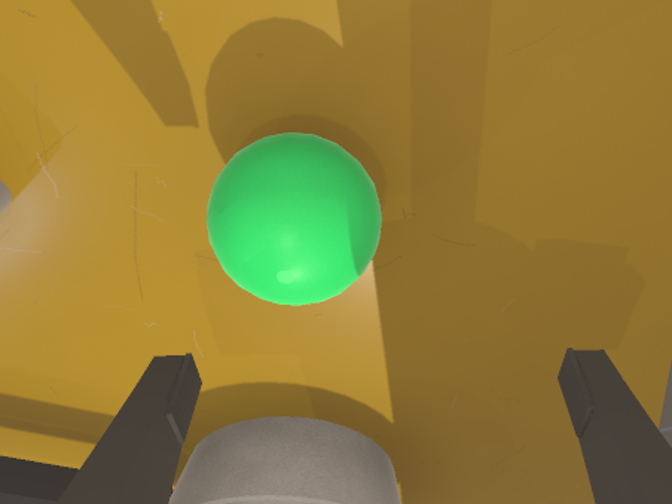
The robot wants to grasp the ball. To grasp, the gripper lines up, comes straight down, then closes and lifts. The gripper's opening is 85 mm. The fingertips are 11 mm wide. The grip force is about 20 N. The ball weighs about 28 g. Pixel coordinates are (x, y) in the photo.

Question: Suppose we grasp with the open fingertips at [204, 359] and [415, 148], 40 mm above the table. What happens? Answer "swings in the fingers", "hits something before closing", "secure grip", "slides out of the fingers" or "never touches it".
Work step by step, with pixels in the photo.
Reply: Way in: clear.
The fingers overlap it by 4 mm from their tips.
They meet a corner or a slope.
That's too steep for friction to hold.
Answer: slides out of the fingers
